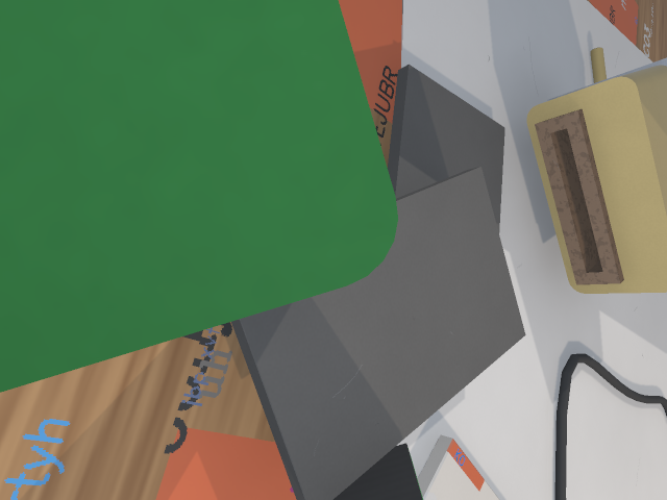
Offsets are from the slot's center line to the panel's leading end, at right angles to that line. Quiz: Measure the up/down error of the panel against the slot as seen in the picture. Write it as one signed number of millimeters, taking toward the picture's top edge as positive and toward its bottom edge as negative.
-1.4 mm
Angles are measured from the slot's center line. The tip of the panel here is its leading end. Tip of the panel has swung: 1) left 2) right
2
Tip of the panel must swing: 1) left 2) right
1
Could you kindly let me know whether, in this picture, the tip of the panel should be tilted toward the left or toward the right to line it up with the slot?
The tip should be tilted toward the left.
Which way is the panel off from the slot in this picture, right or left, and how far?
Left, 1.5 mm
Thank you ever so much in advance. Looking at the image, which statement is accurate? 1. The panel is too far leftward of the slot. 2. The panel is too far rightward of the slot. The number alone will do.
1
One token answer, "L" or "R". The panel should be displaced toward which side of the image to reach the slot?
R
